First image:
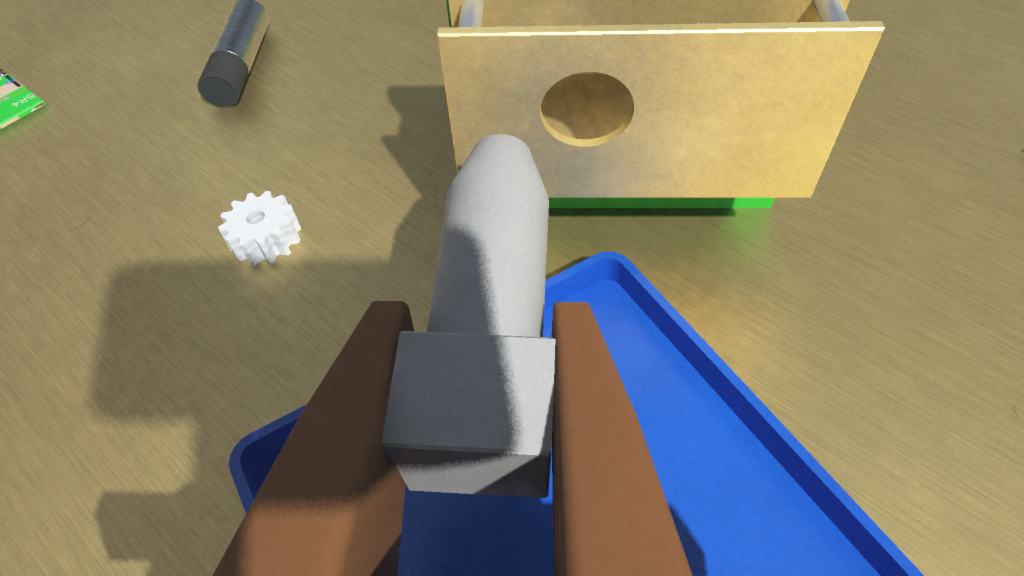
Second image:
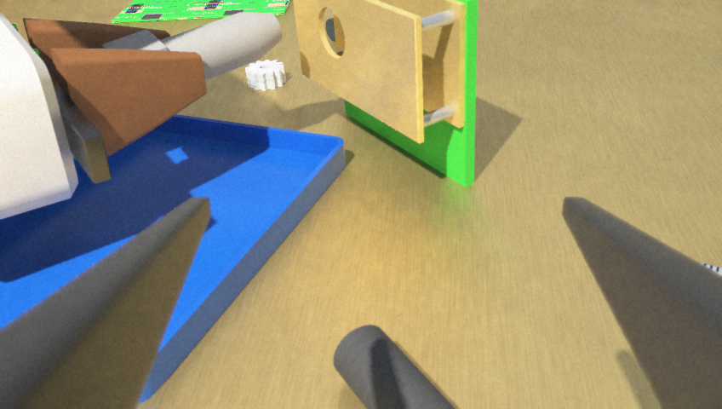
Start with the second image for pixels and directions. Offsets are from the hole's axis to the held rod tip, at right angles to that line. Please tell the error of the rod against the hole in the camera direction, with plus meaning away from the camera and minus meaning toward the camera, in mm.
+17 mm
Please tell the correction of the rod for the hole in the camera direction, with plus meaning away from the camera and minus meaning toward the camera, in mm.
-17 mm
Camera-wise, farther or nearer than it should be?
Farther
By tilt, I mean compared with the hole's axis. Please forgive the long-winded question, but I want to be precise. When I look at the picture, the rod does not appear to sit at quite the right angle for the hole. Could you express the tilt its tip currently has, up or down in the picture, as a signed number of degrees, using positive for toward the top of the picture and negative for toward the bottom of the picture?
+4°
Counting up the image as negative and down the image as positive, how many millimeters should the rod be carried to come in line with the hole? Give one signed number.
+9 mm
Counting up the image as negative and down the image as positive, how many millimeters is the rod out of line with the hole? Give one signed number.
-9 mm
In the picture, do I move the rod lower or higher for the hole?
Move it lower in the picture.
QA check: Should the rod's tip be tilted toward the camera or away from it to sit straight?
The tip should be tilted 3° away from the camera.
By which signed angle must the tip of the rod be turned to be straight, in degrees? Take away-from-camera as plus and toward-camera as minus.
+3°
